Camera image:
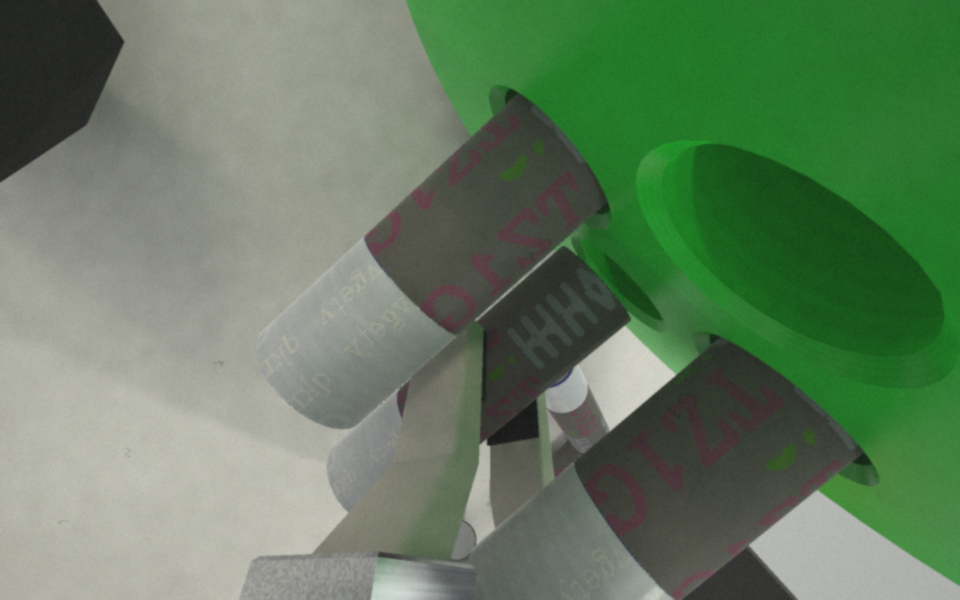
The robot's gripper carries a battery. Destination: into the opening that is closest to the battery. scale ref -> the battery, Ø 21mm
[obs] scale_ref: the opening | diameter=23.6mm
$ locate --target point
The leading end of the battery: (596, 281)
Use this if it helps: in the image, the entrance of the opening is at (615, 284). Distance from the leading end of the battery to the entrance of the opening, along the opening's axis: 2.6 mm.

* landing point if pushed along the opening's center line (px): (606, 273)
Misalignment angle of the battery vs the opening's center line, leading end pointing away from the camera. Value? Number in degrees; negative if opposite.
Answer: -4
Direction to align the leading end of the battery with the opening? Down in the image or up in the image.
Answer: down
